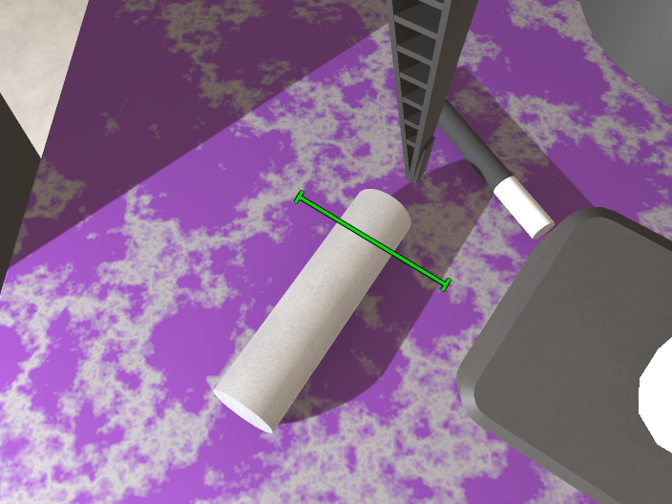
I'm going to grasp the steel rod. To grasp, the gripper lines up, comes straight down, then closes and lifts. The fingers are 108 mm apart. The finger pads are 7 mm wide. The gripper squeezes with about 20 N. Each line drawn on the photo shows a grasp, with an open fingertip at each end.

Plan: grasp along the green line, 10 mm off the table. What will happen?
It swings in the fingers, since they grip too far from its center of mass.
